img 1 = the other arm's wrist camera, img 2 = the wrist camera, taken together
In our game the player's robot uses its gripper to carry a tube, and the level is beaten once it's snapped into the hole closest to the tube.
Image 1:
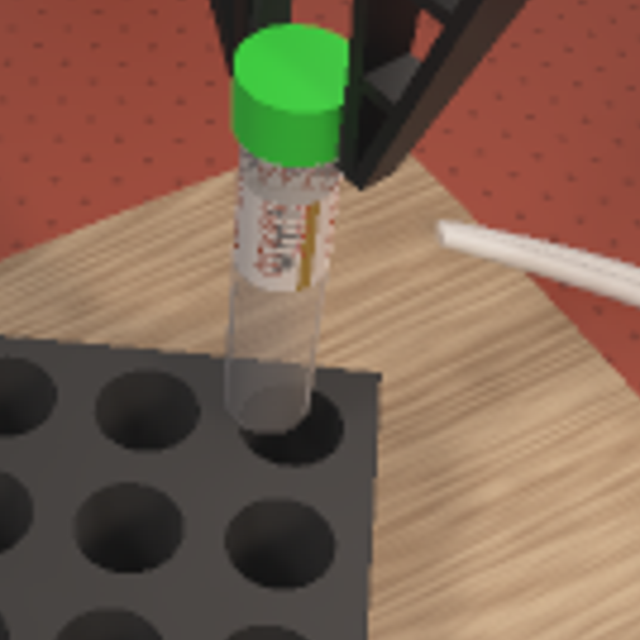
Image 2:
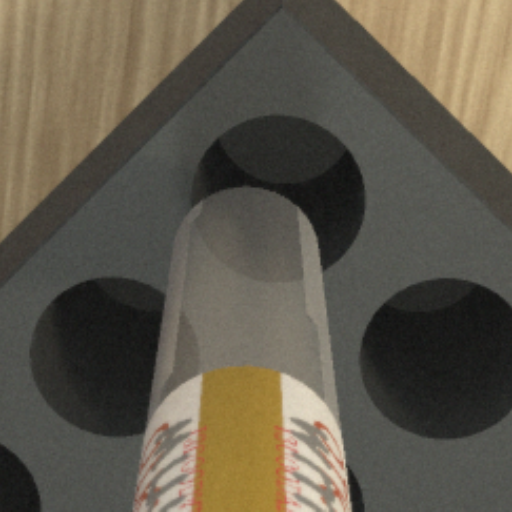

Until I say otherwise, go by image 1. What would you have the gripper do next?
Swing the tube's tail end 3° further from the camera, pivoting on its tip. Shift the tube 5.0 mm to the right. Then guide it straight in.
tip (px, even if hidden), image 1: (266, 401)
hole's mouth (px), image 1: (291, 424)
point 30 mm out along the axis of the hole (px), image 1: (304, 315)
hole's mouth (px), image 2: (278, 199)
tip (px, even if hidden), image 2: (245, 252)
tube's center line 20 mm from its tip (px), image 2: (244, 337)
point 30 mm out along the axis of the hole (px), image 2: (269, 306)
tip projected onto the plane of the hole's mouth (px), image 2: (248, 232)
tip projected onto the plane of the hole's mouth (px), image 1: (264, 423)
